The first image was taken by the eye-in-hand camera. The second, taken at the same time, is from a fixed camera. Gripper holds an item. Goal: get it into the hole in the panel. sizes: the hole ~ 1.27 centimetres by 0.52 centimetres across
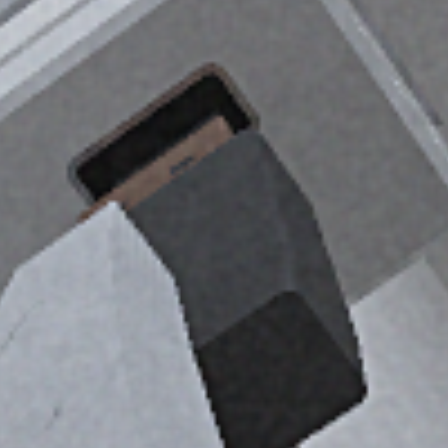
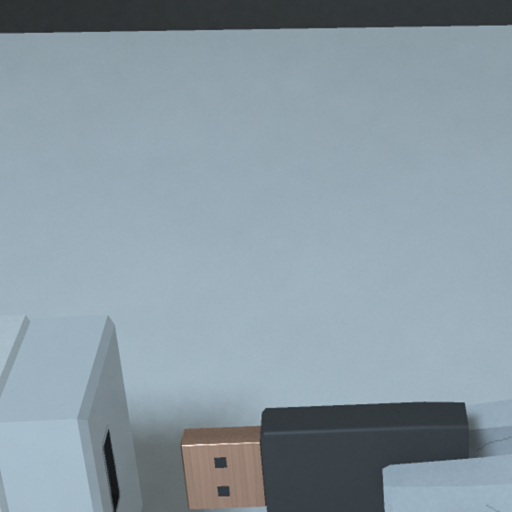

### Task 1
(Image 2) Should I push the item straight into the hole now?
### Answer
Yes. It's lined up and straight, so push it straight in.
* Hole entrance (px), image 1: (163, 148)
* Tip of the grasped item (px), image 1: (166, 191)
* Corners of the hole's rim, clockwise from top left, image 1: (71, 169), (213, 68), (254, 126), (114, 225)
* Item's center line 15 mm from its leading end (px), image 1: (173, 259)
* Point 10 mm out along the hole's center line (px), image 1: (167, 184)
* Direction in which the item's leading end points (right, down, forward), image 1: [-0.03, -0.38, 0.93]
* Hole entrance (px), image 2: (111, 471)
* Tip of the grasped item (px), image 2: (185, 469)
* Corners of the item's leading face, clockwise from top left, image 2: (182, 427), (190, 491), (188, 510), (180, 445)
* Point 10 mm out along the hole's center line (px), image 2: (177, 468)
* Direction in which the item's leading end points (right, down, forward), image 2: [-1.00, 0.05, 0.04]
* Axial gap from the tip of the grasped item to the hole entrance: 11.2 mm
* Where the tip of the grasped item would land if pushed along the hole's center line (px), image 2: (111, 472)
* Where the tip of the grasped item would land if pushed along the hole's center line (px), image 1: (161, 150)
